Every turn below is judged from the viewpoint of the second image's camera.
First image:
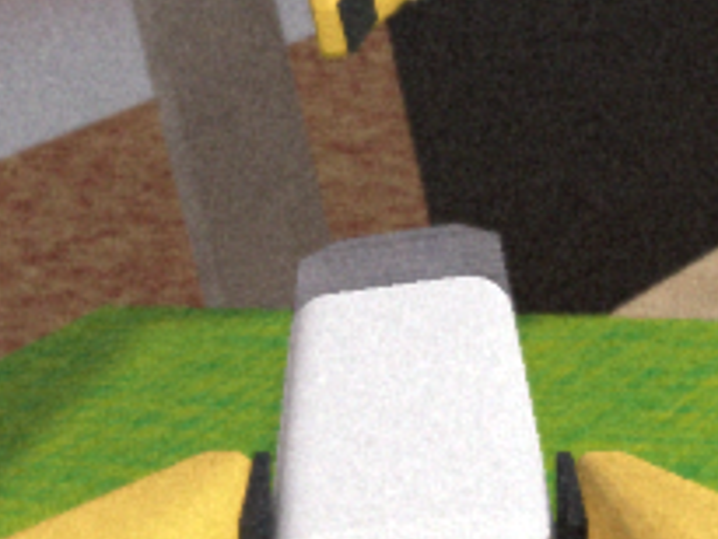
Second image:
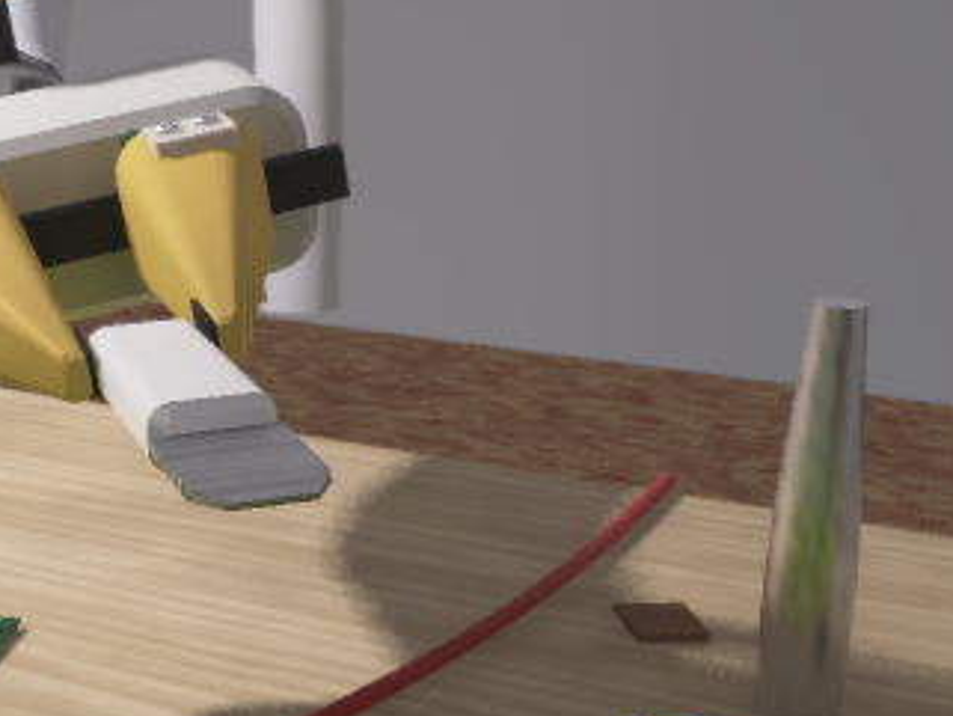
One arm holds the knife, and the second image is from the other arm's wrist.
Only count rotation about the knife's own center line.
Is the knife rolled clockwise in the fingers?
yes
